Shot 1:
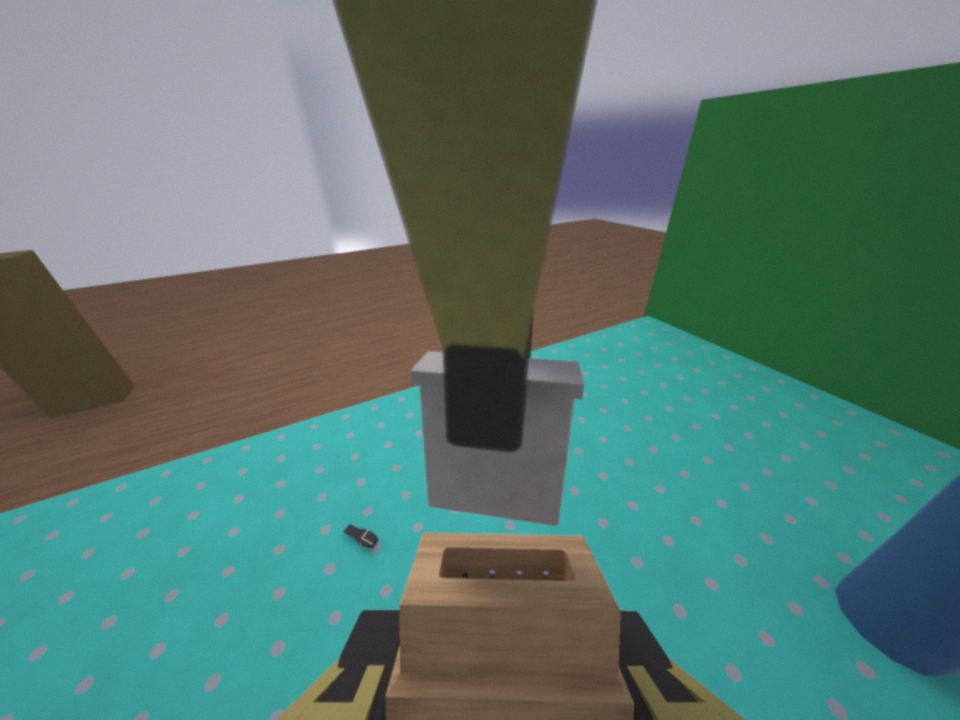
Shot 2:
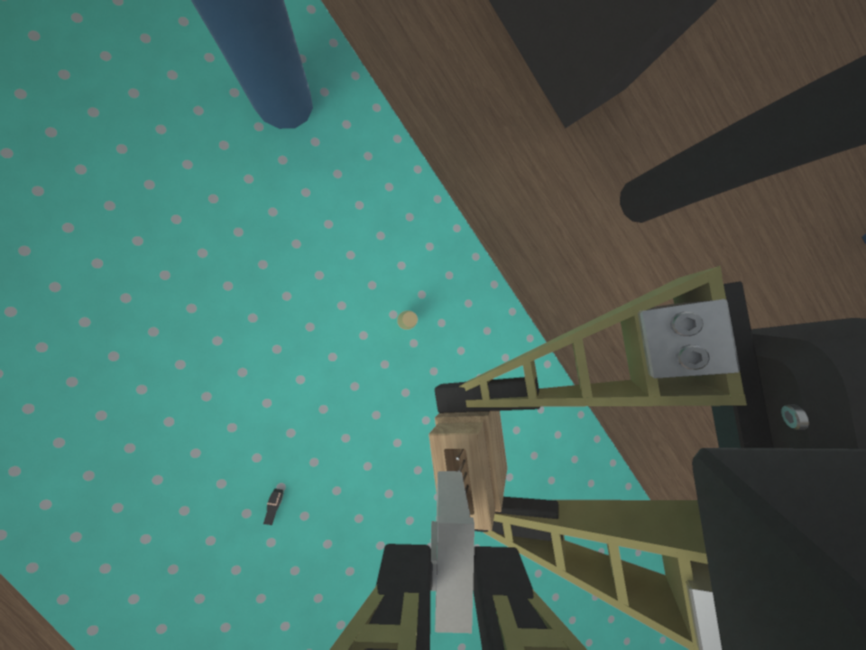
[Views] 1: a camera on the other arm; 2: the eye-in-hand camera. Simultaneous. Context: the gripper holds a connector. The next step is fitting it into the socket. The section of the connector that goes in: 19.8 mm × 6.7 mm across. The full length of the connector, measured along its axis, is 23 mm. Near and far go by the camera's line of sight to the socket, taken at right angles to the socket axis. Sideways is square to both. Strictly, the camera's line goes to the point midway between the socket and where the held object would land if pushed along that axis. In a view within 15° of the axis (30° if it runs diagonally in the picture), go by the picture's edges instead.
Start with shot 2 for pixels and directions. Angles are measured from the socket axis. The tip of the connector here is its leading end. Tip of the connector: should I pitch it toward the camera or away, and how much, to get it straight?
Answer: Toward, 9°
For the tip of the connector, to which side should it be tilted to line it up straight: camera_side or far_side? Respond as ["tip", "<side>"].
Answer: ["tip", "camera_side"]
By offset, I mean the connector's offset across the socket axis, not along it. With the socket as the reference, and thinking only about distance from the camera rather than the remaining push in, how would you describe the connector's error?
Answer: Further from the camera than the target
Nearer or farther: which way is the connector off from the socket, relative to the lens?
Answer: Farther
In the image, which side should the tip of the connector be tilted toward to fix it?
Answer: Right
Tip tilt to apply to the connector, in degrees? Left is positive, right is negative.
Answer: -16°
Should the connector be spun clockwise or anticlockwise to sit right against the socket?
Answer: anticlockwise
